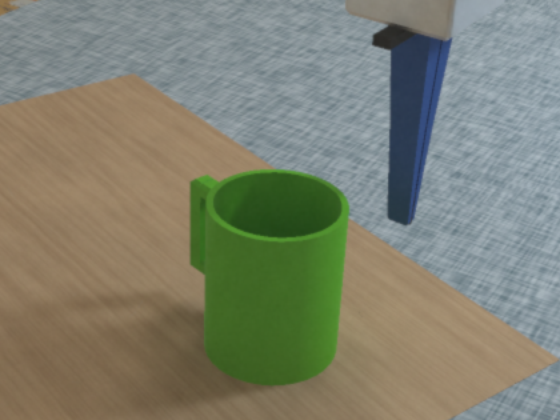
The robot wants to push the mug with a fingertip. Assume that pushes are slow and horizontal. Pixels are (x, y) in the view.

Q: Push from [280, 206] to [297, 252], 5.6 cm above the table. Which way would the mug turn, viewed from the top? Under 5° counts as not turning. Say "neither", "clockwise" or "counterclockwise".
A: clockwise

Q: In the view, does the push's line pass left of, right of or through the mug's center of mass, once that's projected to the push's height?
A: Right of it

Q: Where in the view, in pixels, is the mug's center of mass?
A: [265, 279]

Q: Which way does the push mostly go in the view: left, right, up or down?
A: down
